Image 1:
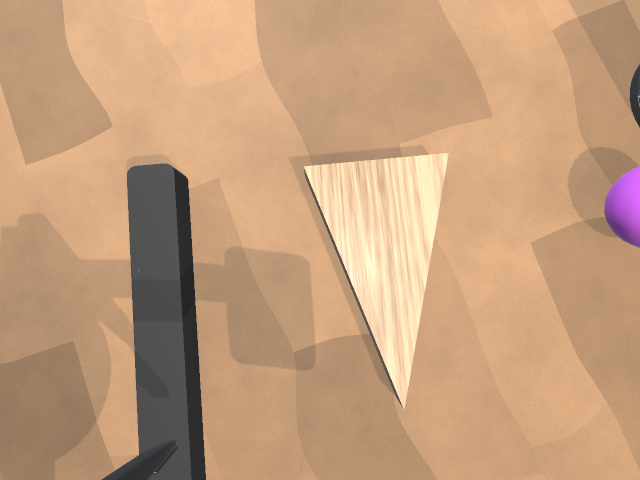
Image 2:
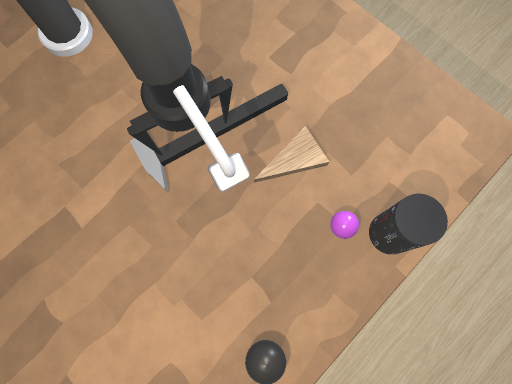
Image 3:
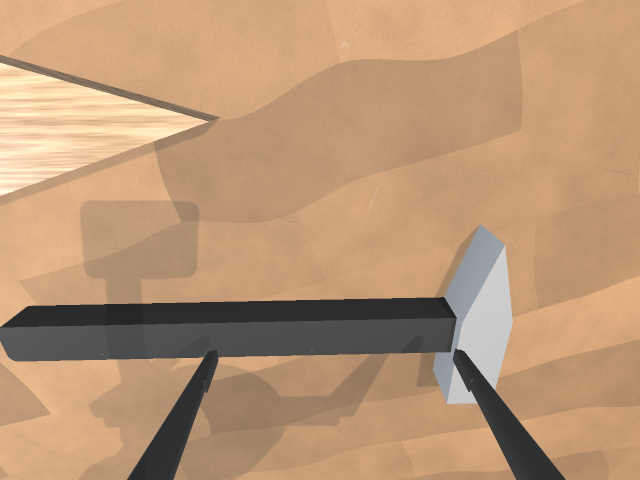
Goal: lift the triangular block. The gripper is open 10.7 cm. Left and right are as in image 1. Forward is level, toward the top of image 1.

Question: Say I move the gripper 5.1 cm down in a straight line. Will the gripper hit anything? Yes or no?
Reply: Yes
